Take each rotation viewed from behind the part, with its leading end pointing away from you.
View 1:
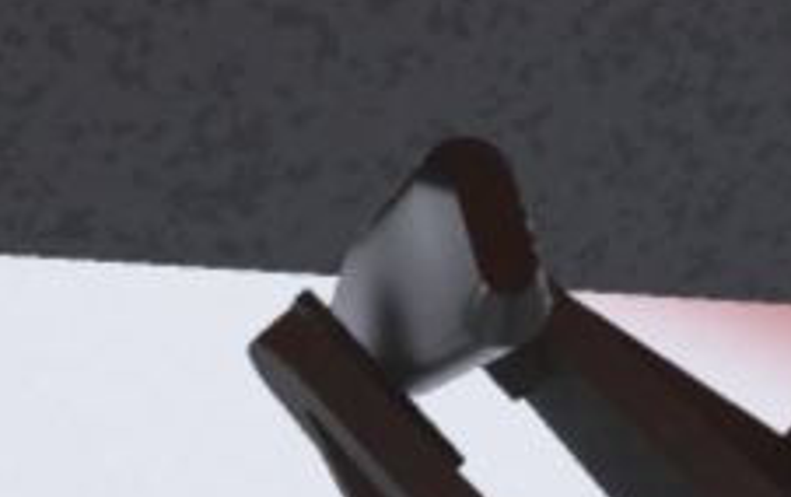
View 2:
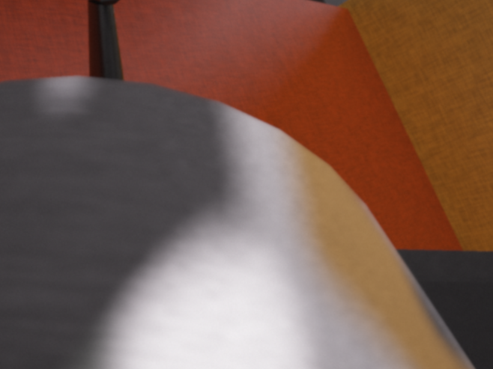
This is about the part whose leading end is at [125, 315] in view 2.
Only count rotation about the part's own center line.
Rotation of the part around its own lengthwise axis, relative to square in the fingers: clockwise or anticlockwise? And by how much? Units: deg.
26° anticlockwise

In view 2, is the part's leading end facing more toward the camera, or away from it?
away
